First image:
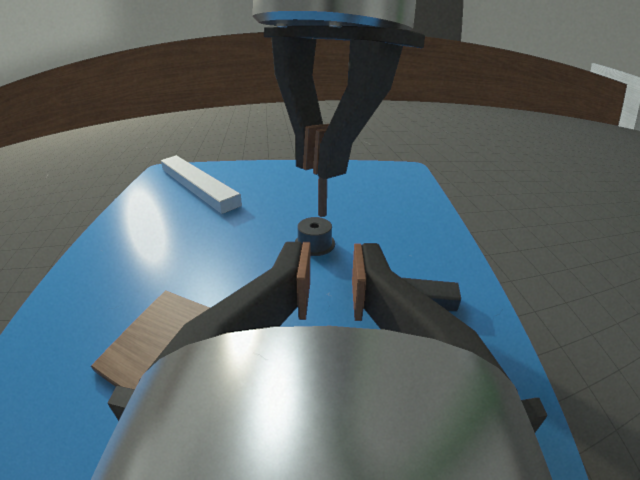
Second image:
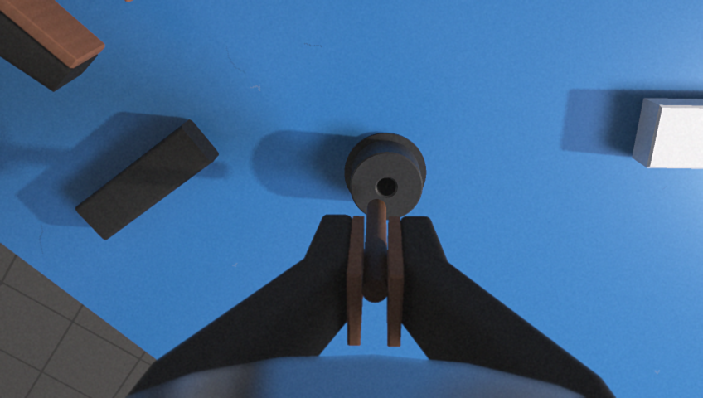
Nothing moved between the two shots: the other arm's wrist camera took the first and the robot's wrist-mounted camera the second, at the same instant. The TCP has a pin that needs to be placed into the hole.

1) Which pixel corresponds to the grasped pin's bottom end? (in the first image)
(322, 214)
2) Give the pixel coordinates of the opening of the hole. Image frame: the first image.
(314, 225)
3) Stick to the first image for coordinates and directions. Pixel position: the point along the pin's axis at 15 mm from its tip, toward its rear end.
(322, 190)
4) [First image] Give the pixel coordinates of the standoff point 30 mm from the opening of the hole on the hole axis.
(314, 176)
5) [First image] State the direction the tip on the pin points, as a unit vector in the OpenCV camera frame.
[-0.01, 0.83, 0.55]
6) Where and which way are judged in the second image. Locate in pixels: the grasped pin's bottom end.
(376, 207)
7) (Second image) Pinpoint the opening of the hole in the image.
(386, 187)
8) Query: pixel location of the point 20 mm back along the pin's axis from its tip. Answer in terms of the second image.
(375, 240)
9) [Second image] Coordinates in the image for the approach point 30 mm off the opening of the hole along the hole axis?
(390, 234)
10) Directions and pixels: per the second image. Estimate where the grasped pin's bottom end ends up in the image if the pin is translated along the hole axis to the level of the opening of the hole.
(376, 198)
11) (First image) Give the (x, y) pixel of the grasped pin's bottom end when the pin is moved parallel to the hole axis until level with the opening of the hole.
(322, 225)
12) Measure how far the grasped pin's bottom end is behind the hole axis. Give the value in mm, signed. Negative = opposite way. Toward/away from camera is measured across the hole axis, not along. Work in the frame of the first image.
0
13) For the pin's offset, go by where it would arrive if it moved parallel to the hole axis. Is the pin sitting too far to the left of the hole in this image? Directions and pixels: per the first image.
No
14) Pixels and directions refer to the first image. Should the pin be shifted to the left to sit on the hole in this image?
Yes
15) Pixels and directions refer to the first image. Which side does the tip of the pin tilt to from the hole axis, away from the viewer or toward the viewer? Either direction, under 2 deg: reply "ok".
ok
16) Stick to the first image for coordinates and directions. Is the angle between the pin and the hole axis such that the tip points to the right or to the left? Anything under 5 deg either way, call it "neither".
neither
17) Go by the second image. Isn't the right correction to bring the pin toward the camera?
Yes
